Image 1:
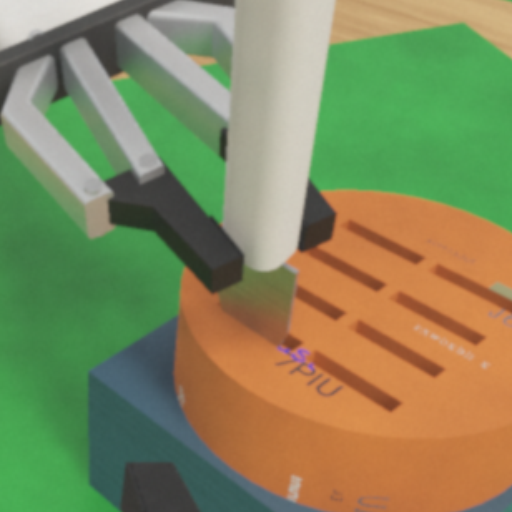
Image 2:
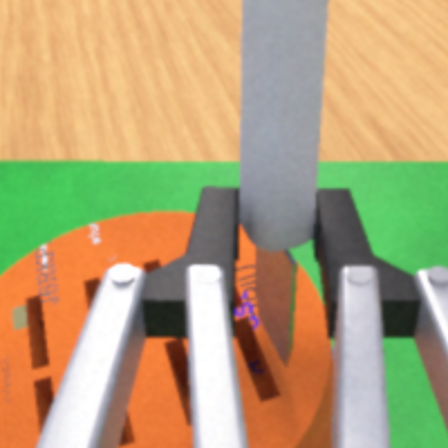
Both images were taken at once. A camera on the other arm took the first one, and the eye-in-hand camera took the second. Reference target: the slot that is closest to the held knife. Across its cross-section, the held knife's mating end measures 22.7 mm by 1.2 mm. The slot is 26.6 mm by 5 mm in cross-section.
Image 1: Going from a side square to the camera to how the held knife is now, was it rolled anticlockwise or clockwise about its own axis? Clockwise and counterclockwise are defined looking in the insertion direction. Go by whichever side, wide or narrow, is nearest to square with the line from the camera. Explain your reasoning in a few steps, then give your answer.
Across its tip, its midline runs from [223, 310] to [278, 346]
Square to the camera, that would run from [215, 325] to [286, 331]
So it's rolled about 35° clockwise
Answer: clockwise
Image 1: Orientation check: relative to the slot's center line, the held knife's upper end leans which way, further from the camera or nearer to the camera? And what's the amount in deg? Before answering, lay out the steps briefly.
Tip at [250, 328]
50 mm back along its center line: [264, 196]
If it were straight, that would be at [275, 165]
The difference has a component of 27.3 px nearer to the camera
At about 2.43 px/mm, that's 27.3 / 2.43 = 11.2 mm
Its upper end leans asin(11.2 / 50) = 13° that way, so its tip points further from the camera
Answer: 13 degrees nearer
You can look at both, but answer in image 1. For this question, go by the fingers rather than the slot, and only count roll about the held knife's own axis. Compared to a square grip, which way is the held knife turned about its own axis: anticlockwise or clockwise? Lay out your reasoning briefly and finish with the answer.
Across its tip, its midline runs from [223, 310] to [278, 346]
Square in the fingers, that would run from [232, 304] to [269, 352]
So it's rolled about 19° anticlockwise
Answer: anticlockwise
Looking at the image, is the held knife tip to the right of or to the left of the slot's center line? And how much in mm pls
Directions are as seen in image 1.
2.0 mm left
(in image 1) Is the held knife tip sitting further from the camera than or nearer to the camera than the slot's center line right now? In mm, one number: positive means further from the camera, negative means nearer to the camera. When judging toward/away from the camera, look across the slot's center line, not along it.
-5.2
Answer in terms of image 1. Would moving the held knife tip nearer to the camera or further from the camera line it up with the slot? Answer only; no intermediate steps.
further
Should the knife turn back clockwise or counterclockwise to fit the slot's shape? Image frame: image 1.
clockwise
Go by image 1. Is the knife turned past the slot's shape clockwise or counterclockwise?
counterclockwise
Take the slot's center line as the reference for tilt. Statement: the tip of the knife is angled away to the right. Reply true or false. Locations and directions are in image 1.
true
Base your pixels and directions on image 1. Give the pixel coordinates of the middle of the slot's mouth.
[259, 322]
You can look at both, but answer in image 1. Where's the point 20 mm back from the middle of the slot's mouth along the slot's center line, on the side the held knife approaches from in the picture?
[268, 264]
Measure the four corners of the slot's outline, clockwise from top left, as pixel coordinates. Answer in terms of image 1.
[216, 304], [228, 296], [304, 342], [292, 351]
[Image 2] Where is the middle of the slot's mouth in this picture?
[254, 357]
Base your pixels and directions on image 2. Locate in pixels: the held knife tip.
[272, 341]
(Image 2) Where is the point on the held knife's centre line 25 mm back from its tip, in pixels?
[275, 260]
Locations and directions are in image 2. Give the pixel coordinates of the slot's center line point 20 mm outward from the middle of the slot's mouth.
[240, 306]
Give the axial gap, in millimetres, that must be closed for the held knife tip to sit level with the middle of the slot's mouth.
2.2 mm
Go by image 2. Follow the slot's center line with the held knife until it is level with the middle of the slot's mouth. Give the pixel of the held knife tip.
[273, 346]
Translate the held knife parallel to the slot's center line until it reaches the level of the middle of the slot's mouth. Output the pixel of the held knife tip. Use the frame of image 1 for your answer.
[249, 334]
